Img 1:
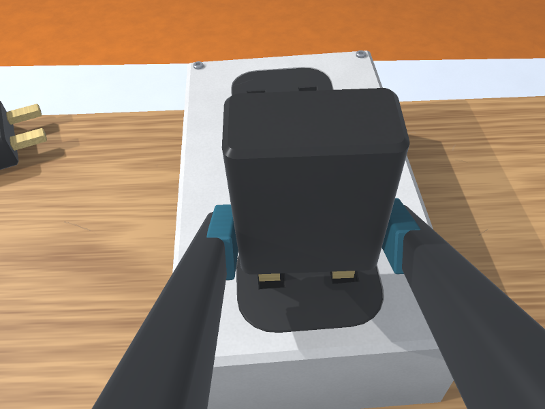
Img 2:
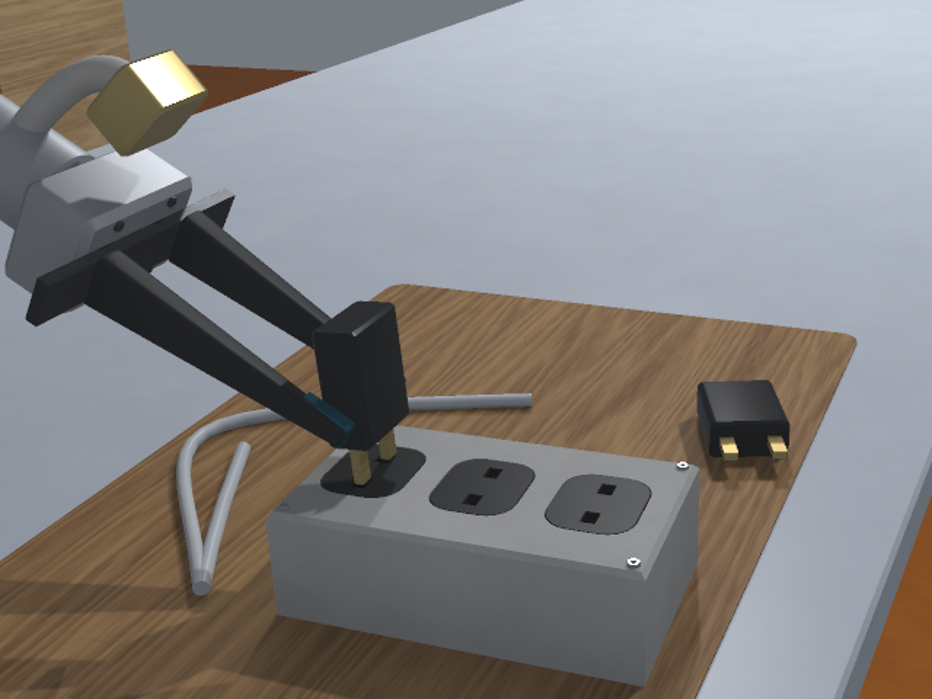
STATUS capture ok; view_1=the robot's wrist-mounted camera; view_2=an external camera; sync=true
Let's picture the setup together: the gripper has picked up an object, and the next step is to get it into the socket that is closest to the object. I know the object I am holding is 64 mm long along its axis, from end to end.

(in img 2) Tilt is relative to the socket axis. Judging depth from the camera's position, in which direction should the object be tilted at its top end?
Toward the camera's position

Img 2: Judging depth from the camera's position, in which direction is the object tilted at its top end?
Away from the camera's position

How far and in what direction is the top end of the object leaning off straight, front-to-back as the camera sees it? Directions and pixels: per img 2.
1.9° away from the camera

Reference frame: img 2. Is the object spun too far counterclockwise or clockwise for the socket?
Clockwise

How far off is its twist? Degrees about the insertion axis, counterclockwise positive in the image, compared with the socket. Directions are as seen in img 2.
-2.7

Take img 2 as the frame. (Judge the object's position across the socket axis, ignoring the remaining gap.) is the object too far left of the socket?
no

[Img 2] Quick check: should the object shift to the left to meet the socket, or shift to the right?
It should shift to the left.

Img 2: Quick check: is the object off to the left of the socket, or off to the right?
It's off to the right.

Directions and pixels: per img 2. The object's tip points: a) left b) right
b
